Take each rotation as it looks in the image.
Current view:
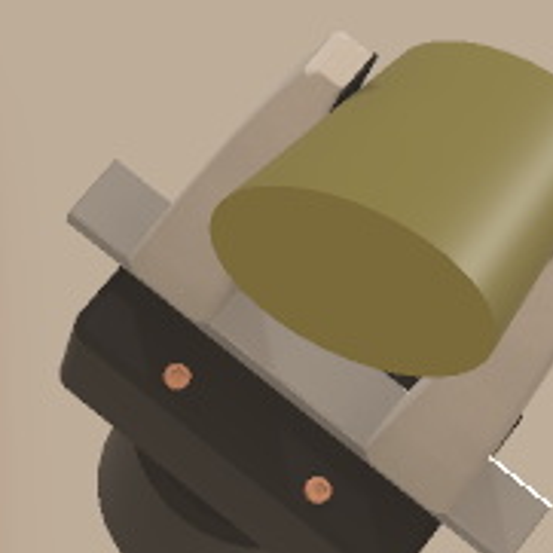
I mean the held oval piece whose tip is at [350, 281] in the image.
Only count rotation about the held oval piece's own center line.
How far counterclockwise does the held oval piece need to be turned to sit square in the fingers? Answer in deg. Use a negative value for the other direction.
-13

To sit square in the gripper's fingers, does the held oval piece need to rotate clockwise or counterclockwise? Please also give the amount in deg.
clockwise, 13°
